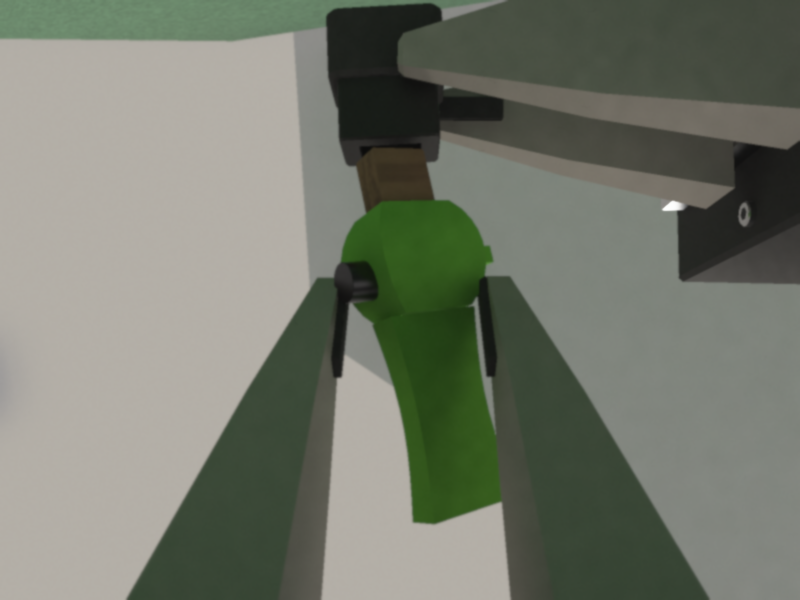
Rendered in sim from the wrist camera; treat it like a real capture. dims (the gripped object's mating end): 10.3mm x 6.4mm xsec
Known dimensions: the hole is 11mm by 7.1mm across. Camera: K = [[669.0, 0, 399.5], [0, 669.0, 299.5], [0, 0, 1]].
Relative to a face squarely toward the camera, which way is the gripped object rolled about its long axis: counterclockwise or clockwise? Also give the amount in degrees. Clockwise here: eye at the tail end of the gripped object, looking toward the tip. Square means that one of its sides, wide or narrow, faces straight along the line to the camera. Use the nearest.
Clockwise, 34°

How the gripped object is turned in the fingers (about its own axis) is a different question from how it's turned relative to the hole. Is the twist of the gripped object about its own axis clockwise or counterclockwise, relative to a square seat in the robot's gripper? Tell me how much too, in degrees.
Clockwise, 32°

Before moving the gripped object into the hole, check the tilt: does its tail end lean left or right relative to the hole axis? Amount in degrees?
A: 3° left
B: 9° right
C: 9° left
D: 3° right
B

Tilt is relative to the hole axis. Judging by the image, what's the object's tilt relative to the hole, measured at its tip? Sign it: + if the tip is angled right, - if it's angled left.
-9°

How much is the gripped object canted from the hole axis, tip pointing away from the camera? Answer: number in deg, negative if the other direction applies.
0

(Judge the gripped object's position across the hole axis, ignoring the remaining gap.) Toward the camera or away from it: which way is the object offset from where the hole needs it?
Toward

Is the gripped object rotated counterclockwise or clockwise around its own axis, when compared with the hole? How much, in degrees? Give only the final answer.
Clockwise, 32°

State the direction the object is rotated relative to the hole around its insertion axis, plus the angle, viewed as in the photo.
clockwise, 32°
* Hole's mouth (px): [390, 152]
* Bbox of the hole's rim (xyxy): [358, 143, 421, 160]
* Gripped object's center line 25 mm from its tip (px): [419, 293]
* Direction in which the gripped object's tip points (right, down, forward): [-0.21, -0.97, 0.15]
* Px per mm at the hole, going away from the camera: 2.0
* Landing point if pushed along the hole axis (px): [388, 144]
